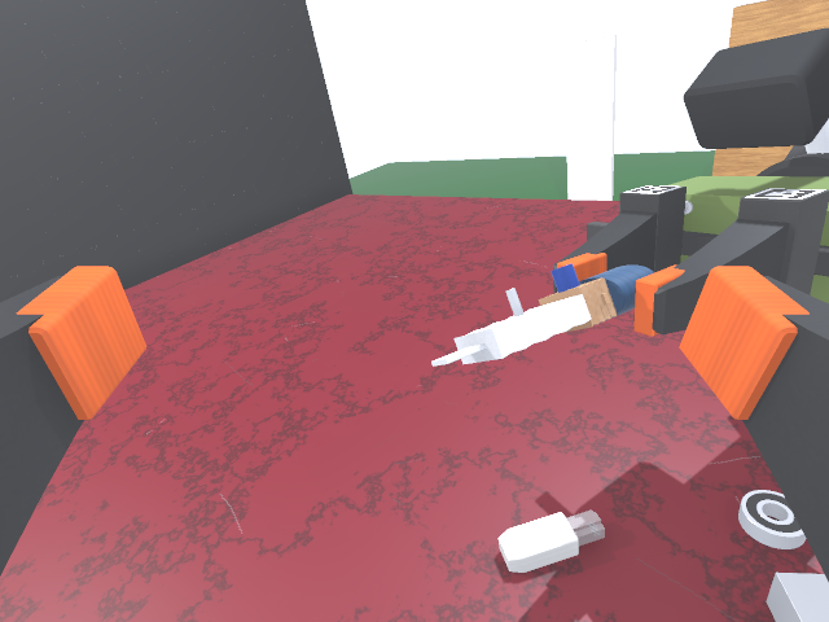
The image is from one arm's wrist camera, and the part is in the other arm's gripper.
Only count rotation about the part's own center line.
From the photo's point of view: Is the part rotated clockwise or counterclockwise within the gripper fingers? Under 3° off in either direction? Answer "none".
Counterclockwise
